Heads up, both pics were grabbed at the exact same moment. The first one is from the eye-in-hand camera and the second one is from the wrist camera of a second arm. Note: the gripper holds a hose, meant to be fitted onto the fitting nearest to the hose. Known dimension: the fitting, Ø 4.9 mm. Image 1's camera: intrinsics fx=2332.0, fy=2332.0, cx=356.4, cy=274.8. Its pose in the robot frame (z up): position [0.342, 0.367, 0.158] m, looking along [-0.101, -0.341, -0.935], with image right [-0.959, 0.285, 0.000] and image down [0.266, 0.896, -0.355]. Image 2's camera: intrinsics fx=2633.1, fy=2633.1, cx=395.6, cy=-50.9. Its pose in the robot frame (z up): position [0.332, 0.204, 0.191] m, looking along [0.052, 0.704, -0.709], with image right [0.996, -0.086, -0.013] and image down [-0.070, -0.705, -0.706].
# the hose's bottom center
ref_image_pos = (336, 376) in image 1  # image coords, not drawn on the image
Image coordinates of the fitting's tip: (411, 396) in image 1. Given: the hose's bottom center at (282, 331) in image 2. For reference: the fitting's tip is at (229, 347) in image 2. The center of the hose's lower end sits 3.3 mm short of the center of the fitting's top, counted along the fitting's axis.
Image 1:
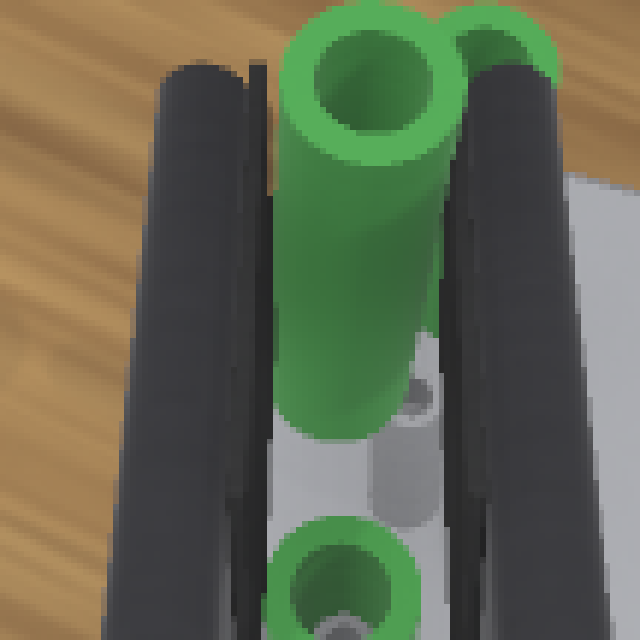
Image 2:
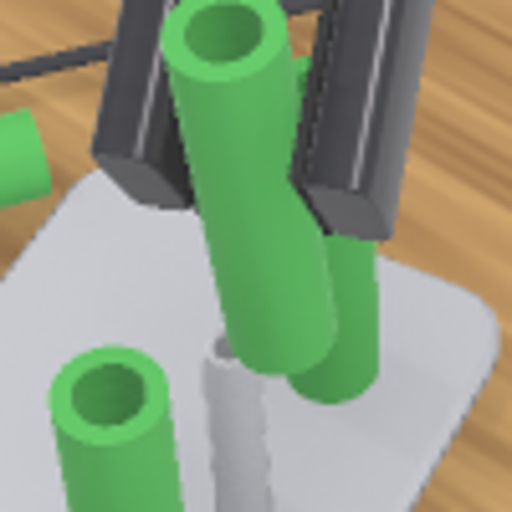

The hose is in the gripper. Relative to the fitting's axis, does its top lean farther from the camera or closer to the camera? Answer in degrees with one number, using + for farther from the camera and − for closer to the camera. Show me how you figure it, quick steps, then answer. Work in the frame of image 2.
Bottom at (282, 331)
30 mm back along its center line: (234, 84)
If it were straight, that would be at (263, 66)
The difference has a component of 14.0 px closer to the camera
At about 10.89 px/mm, that's 14.0 / 10.89 = 1.3 mm
Its top leans asin(1.3 / 30) = 2° that way, so its bottom points farther from the camera
=> -2
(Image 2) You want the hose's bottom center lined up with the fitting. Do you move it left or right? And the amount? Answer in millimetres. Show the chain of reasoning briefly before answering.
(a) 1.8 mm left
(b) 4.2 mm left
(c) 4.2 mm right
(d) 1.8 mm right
Bottom at (282, 331), fitting at (229, 347)
Gap along the axis ≈ 3.3 mm
Pushed straight on, it lands at (284, 357)
Its miss has a component of 54.3 px right
Scale that way ≈ 12.97 px/mm
Offset = 54.3 / 12.97 = 4.2 mm
=> b
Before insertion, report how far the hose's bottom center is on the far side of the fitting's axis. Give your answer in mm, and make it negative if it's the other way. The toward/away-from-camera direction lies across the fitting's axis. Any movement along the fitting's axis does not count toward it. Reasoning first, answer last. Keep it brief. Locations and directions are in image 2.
Image 2: bottom at (282, 331), fitting at (229, 347)
Image 1: bottom at (336, 376), fitting at (411, 396)
Let g be the gap along the axis, d the offset away from image 2's camera, and s the offset to the right in image 2
s ≈ 4.2 mm
In image 2 it looks 0.7 mm out along the axis: 0.6 g + 0.8 d - 0.01 s = 0.7
In image 1 it looks 0.9 mm out along the axis: 0.31 g - 0.88 d - 0.36 s = 0.9
Solving: g = 3.3 mm, d = -1.6 mm
=> -1.6
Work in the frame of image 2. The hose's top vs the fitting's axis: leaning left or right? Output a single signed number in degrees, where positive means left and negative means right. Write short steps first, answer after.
Bottom at (282, 331)
30 mm back along its center line: (234, 84)
If it were straight, that would be at (263, 66)
The difference has a component of 31.1 px left
At about 14.74 px/mm, that's 31.1 / 14.74 = 2.1 mm
Its top leans asin(2.1 / 30) = 4° that way, so its bottom points right
=> 4
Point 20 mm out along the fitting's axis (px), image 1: (419, 278)
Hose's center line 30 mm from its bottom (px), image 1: (366, 138)
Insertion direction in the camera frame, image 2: [0.01, 0.71, 0.71]
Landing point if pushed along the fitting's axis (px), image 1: (337, 394)
